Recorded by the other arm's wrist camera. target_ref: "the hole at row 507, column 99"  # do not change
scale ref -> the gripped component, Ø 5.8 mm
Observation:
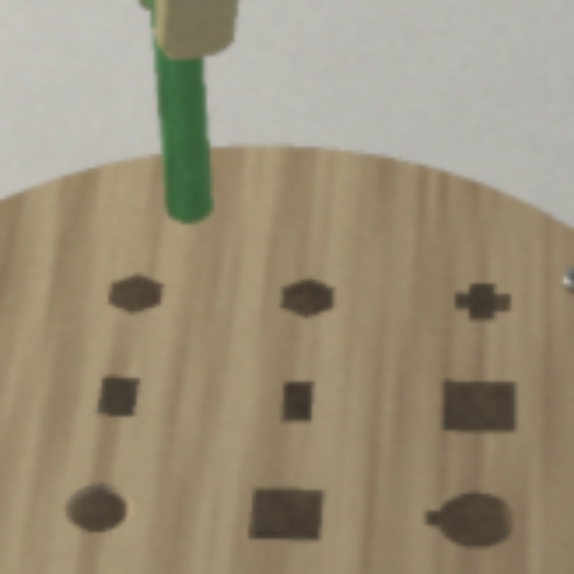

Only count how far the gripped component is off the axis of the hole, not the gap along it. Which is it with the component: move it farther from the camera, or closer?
Move it closer to the camera, 15 mm.
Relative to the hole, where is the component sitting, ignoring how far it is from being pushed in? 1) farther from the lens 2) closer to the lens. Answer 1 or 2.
1
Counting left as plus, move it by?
15 mm
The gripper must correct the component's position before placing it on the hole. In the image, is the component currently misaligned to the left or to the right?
To the right
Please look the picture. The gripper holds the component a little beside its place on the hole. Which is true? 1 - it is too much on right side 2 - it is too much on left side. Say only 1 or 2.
1
